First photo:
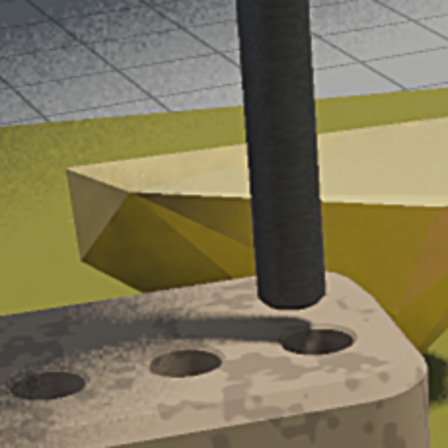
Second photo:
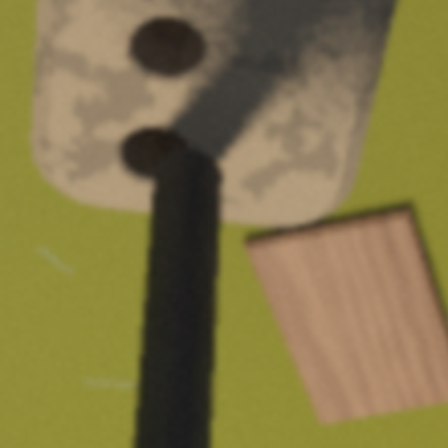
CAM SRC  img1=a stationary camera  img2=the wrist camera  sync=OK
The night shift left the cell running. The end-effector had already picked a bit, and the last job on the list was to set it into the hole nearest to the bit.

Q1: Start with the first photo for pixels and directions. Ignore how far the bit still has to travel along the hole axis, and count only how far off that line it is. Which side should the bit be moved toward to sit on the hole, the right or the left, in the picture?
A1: right
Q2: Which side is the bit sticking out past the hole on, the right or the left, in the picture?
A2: left
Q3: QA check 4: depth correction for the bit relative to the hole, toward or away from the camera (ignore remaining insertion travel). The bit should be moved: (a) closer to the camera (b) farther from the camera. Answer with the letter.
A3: a
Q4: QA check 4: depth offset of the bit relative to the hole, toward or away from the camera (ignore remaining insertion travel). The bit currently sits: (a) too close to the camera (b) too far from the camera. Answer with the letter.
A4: b
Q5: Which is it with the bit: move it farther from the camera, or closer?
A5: Move it closer to the camera, 2.6 mm.
